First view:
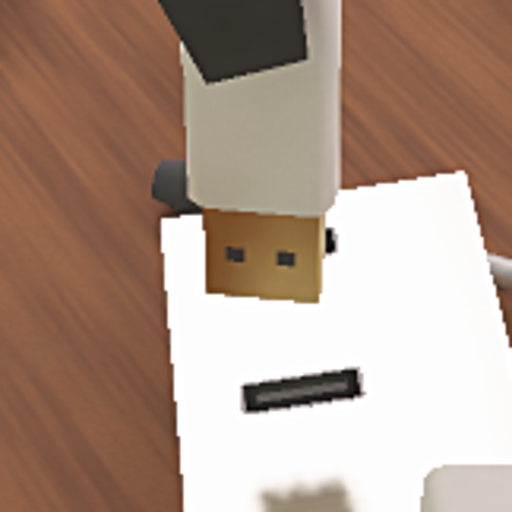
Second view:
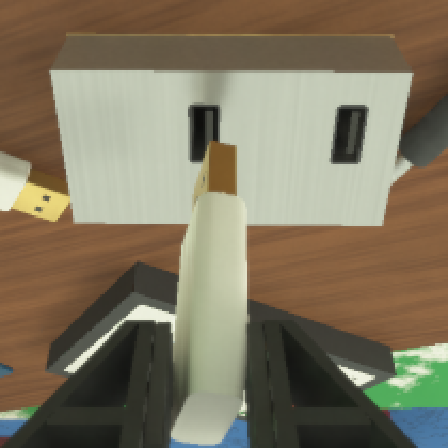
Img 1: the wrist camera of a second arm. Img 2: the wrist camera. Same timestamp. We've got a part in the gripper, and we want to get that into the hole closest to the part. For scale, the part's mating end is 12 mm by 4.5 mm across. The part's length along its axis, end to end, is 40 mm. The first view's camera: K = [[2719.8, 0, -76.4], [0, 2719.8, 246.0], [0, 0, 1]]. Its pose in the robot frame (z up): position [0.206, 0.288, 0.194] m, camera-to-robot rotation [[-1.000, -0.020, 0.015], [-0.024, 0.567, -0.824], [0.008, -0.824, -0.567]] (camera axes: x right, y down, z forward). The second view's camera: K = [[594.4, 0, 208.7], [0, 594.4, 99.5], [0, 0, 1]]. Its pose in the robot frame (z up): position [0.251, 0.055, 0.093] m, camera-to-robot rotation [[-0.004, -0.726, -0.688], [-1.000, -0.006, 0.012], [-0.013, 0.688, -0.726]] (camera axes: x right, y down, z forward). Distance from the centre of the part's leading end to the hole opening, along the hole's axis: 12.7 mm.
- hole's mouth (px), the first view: (301,391)
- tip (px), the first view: (264,288)
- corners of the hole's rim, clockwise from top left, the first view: (242,386), (357,368), (361,396), (245,414)
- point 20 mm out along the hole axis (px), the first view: (275,239)
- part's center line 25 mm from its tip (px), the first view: (262,86)
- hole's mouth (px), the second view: (204,134)
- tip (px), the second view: (214,167)
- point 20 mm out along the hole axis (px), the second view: (201,206)
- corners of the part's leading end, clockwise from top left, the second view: (209,139), (237,144), (218,194), (193,189)
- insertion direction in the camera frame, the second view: [0.01, -0.52, 0.86]
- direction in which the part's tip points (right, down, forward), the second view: [0.03, -0.62, 0.78]
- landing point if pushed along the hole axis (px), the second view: (215,125)
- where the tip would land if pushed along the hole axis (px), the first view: (281,382)

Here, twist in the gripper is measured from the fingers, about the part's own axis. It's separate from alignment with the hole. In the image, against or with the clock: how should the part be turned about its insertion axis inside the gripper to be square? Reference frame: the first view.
against the clock

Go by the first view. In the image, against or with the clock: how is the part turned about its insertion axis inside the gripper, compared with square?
with the clock

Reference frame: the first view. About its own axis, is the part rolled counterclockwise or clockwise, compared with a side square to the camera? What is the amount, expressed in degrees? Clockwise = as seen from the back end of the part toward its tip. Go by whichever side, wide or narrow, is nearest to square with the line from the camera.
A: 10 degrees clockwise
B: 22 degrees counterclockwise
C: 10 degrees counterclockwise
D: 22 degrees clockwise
A

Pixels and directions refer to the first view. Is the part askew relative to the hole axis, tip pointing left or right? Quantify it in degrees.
left, 7 degrees

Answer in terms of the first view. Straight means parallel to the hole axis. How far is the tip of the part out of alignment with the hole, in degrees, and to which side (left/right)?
7 degrees, left

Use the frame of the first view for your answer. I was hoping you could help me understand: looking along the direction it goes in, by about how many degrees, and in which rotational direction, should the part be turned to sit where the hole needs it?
14° counterclockwise

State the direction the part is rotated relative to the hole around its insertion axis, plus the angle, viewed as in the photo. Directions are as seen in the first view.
clockwise, 14°

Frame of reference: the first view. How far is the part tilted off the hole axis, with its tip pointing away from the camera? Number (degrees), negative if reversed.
1

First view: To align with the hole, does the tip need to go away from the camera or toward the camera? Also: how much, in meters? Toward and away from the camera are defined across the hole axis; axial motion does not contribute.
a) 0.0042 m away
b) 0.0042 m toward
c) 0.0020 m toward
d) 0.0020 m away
c

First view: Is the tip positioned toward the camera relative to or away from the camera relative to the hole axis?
away
